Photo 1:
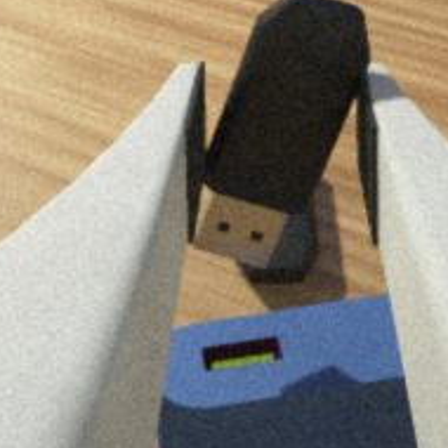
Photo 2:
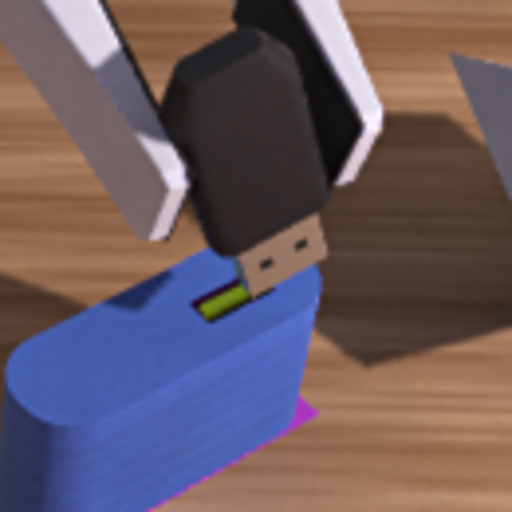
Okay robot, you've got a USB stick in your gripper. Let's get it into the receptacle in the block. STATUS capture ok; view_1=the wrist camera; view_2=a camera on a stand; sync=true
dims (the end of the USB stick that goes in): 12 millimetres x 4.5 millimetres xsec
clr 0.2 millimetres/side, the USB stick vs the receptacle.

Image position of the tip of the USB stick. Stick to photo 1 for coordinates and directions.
(229, 249)
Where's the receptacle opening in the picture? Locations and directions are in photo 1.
(241, 353)
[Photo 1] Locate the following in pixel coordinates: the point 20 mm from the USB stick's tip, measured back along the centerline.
(269, 149)
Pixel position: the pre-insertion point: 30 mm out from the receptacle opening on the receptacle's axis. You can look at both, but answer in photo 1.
(233, 197)
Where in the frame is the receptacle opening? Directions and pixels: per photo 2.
(232, 296)
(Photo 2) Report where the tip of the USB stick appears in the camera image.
(282, 265)
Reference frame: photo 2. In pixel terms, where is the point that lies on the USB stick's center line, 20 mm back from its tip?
(256, 181)
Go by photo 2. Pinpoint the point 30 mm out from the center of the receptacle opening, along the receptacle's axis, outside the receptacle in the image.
(259, 141)
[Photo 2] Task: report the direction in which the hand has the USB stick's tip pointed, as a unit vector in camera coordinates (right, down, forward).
[0.28, 0.61, 0.75]
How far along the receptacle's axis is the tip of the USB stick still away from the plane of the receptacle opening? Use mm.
13.4 mm
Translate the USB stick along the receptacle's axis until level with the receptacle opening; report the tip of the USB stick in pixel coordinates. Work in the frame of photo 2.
(269, 332)
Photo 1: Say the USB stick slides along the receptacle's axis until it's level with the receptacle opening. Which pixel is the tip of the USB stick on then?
(233, 315)
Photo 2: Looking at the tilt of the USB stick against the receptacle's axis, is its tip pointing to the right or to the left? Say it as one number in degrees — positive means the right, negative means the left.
+15
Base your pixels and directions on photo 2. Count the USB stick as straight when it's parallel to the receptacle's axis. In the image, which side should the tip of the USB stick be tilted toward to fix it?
Left
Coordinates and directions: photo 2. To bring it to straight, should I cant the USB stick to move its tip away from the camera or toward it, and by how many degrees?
Tip toward the camera, 14°
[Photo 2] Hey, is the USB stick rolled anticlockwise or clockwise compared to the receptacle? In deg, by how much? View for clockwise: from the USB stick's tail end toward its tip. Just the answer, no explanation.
12° clockwise
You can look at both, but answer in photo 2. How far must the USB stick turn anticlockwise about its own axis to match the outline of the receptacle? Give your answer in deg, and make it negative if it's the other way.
+12
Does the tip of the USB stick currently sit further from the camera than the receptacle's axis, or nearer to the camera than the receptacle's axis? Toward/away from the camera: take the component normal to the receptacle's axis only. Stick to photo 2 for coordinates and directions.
Nearer
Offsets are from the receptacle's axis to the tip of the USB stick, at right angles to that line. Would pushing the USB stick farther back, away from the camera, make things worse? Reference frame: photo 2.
No
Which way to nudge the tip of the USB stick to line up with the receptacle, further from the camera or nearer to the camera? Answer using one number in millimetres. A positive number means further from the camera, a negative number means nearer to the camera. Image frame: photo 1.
-8.1
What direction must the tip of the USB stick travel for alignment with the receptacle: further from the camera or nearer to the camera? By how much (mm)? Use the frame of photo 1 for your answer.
8.1 mm nearer
